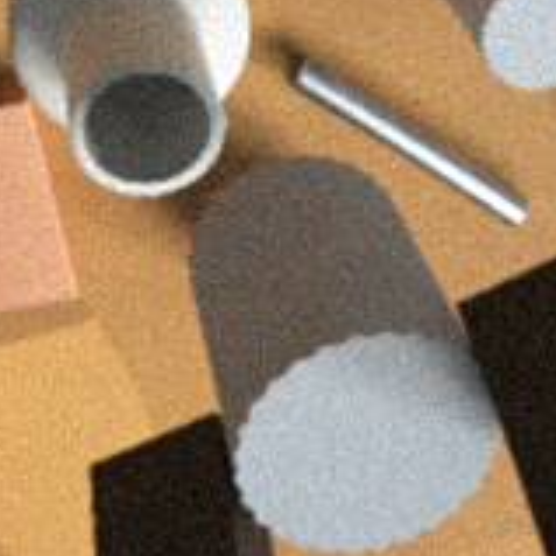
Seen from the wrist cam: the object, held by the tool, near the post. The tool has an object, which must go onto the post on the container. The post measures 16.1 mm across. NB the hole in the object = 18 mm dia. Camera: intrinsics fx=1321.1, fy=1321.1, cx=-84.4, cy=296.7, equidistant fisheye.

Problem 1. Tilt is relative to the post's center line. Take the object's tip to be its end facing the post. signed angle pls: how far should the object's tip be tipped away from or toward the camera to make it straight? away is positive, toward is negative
-6°
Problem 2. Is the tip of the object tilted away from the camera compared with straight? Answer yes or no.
yes
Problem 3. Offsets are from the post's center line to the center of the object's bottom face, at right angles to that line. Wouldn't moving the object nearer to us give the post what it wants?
Yes
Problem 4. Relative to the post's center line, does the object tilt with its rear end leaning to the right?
yes
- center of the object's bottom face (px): (296, 254)
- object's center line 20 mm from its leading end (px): (340, 369)
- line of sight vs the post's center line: 31°
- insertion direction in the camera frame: [0.05, -0.61, 0.79]
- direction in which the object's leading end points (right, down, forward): [0.06, -0.51, 0.86]
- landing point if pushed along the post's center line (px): (274, 181)
